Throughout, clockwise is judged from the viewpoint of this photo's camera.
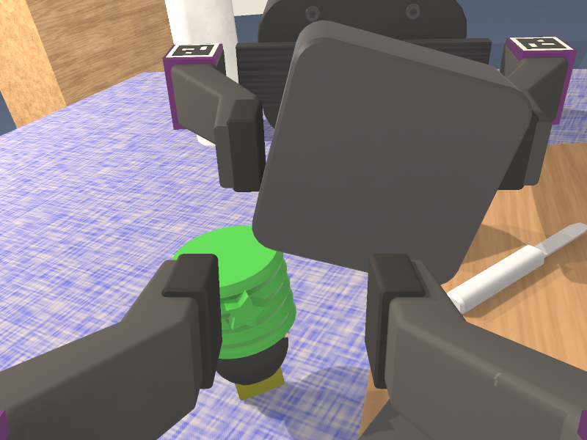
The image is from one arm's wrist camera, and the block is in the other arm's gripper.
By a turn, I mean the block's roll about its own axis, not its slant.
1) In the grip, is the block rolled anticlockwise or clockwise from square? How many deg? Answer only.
16° clockwise
